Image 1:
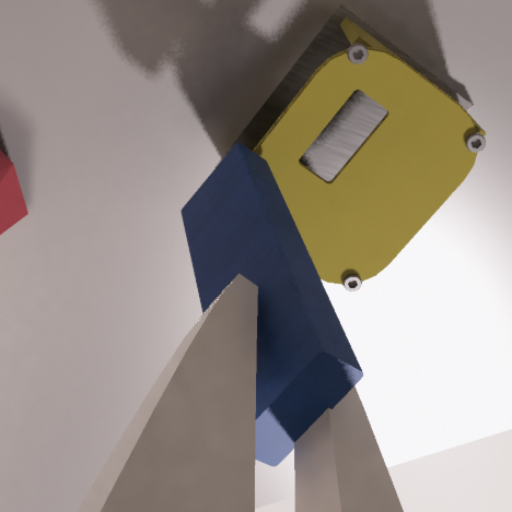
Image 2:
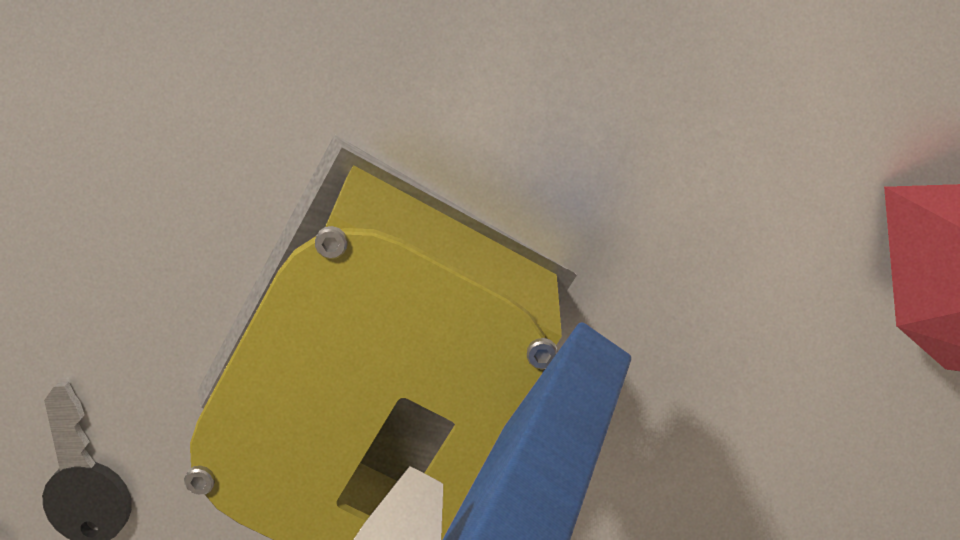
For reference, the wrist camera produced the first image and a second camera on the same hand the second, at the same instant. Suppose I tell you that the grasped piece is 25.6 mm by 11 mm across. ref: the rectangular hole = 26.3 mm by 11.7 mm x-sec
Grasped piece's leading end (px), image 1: x=223, y=187
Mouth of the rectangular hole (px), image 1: x=343, y=137
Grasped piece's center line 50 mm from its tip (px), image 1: x=260, y=298
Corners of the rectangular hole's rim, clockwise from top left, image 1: x=356, y=87, x=390, y=112, x=330, y=185, x=296, y=162
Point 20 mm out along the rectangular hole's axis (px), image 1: x=352, y=163
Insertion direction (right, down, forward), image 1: [-0.03, -0.34, 0.94]
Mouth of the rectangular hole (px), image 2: x=395, y=465
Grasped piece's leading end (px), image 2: x=566, y=394
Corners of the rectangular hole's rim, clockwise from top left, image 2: x=400, y=395, x=458, y=424, x=389, y=532, x=333, y=505
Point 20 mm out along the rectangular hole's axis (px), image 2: x=384, y=526
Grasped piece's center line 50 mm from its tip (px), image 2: x=506, y=527
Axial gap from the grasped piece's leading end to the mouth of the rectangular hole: 4 mm
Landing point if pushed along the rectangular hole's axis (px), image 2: x=565, y=385
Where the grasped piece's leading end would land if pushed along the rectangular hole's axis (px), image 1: x=224, y=181

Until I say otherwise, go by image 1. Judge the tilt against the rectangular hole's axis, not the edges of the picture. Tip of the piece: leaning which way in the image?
Left

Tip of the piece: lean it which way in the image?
Right

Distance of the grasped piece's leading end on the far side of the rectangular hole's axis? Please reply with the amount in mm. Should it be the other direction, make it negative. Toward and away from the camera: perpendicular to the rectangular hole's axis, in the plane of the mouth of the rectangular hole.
+9

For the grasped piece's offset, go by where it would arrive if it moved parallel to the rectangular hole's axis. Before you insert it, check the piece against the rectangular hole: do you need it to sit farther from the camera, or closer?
Closer

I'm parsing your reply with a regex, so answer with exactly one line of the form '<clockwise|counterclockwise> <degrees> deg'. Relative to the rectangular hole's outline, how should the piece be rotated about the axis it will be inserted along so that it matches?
counterclockwise 2 deg

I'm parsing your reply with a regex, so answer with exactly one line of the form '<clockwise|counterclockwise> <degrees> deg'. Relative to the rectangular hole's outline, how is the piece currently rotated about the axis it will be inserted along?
clockwise 2 deg

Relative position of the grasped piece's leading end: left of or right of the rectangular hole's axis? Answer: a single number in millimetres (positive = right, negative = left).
-34

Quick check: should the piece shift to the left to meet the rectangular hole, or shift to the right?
It should shift to the right.

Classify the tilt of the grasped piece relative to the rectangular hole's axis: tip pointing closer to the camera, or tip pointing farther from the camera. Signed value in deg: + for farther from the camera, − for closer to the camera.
-8

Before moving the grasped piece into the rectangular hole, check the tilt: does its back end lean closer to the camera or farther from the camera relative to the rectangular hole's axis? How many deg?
Farther, 8°

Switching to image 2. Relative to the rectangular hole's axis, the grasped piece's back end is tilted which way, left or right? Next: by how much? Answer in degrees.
Left, 12°

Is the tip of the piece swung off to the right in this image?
Yes.
